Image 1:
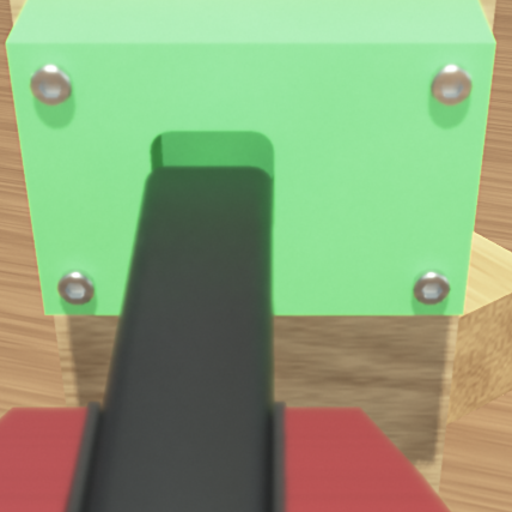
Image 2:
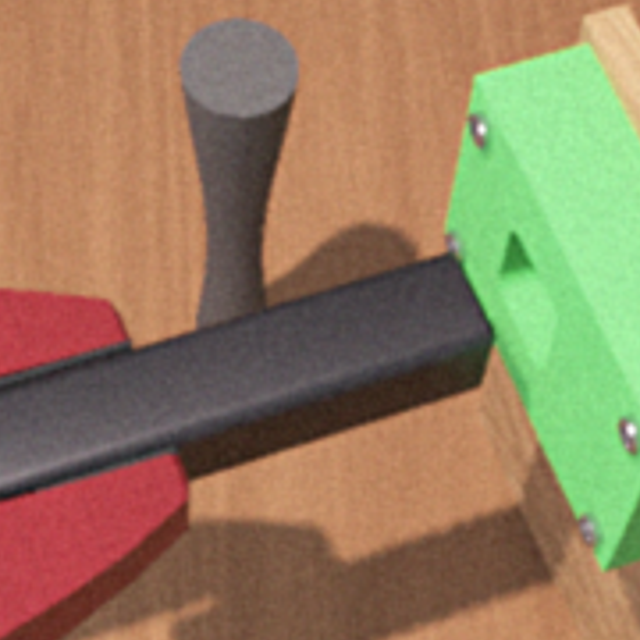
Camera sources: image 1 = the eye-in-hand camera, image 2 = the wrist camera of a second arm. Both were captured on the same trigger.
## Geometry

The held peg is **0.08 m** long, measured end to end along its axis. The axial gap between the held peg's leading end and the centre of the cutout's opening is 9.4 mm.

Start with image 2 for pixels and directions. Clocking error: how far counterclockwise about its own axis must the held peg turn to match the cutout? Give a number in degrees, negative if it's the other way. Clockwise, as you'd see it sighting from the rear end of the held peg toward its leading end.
0.0

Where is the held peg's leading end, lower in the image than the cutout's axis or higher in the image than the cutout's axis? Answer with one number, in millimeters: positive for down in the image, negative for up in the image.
0.0

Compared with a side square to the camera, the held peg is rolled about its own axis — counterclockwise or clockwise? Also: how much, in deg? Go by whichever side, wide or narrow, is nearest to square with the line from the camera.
counterclockwise, 26.7 deg

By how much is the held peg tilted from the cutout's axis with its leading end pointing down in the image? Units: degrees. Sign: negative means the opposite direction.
-0.1
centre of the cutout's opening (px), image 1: (213, 188)
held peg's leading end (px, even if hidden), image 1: (210, 220)
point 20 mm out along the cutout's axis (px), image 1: (207, 259)
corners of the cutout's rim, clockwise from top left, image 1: (148, 130), (274, 130), (274, 242), (156, 242)
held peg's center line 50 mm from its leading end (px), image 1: (190, 454)
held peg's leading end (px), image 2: (470, 318)
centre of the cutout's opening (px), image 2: (526, 300)
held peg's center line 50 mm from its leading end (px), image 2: (158, 417)
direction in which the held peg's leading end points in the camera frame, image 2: [0.92, -0.32, 0.21]
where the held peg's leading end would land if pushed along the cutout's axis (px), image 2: (526, 300)
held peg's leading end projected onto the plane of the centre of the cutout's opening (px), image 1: (213, 188)
